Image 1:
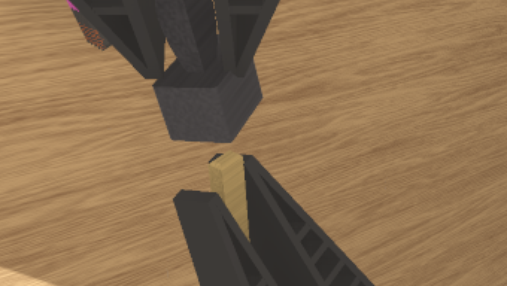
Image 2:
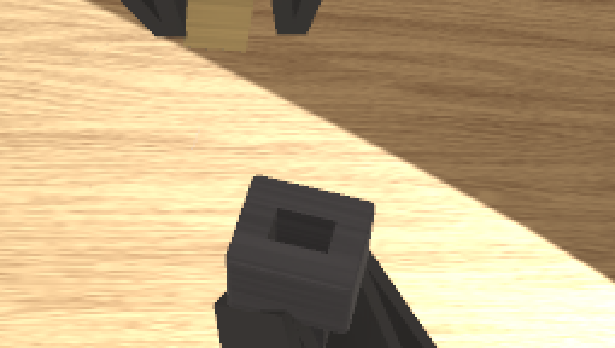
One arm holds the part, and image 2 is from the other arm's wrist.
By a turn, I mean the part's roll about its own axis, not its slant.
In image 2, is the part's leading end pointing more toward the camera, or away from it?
Toward
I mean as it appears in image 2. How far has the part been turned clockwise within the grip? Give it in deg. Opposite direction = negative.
-22
